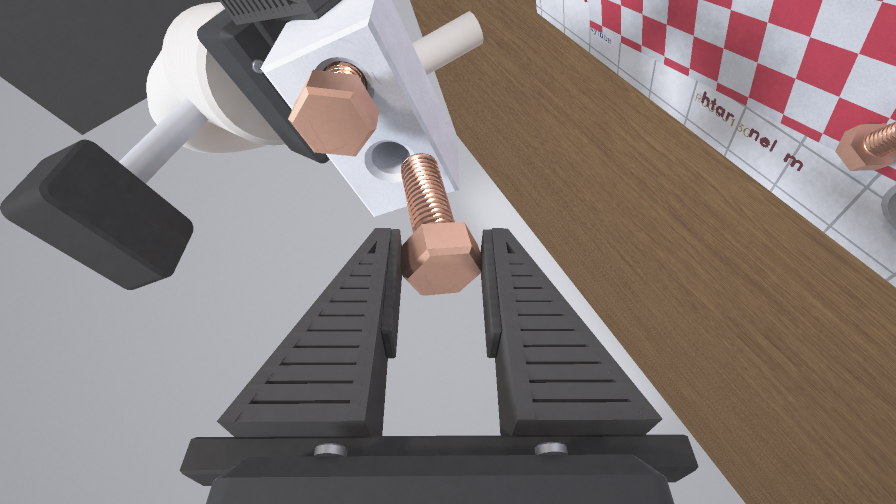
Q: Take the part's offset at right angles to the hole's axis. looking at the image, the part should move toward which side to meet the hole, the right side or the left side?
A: the left side

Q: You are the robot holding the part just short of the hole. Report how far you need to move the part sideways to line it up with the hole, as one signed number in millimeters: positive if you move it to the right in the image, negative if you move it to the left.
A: -9 mm

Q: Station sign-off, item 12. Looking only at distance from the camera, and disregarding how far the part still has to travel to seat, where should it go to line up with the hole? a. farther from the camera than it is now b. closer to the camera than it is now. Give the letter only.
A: a

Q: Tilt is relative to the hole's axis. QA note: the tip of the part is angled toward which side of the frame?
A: Left

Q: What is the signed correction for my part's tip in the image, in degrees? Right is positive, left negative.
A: 11°
